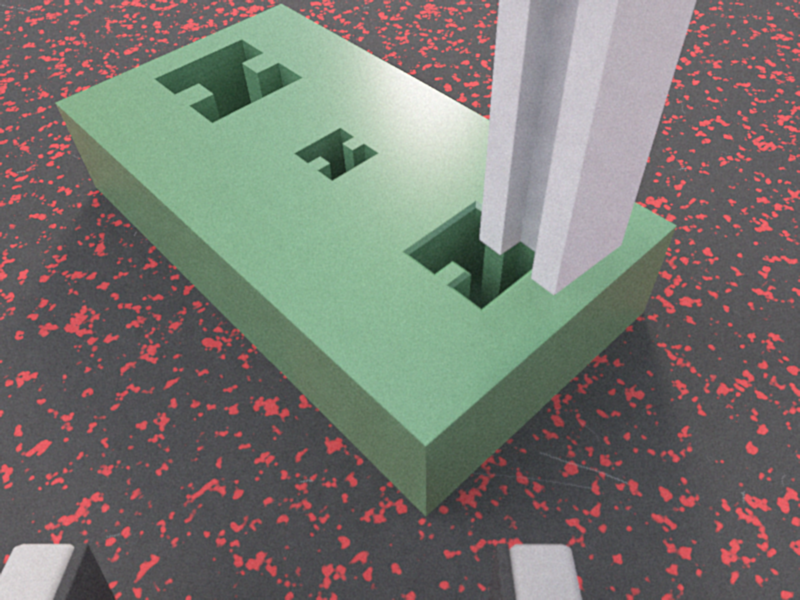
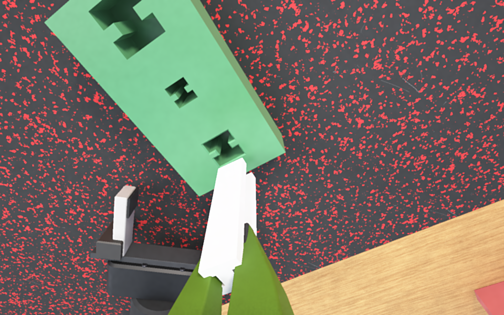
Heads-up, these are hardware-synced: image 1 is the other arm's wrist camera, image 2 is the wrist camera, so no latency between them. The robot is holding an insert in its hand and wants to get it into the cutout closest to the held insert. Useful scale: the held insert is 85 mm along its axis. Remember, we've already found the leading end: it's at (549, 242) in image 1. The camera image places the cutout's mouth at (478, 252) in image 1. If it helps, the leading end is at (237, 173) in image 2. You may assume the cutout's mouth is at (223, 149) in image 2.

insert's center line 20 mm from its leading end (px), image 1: (565, 160)
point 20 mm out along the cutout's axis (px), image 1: (484, 182)
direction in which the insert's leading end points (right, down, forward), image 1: [0.03, 0.64, 0.76]
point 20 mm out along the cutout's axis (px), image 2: (221, 163)
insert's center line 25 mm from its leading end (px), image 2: (235, 195)
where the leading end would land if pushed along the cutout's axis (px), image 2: (237, 164)
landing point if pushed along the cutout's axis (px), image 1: (541, 285)
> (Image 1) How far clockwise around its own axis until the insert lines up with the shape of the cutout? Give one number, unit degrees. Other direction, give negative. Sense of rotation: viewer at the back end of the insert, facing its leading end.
-3
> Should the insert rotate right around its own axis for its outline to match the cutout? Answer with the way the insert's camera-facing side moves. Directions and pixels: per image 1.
yes
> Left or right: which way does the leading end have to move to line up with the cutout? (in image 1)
left
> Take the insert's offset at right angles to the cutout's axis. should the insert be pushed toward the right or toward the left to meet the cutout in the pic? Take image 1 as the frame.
toward the left
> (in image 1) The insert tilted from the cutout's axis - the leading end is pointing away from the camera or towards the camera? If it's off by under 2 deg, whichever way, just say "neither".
neither
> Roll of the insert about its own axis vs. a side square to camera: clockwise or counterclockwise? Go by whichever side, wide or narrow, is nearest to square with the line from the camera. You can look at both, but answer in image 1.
clockwise
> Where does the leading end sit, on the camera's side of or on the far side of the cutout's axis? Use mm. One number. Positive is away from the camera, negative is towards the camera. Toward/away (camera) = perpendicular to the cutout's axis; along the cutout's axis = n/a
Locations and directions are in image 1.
-7.5
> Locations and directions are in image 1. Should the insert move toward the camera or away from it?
away
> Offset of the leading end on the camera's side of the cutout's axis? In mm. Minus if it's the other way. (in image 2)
-10.9
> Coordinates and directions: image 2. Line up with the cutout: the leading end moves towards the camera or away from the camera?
towards
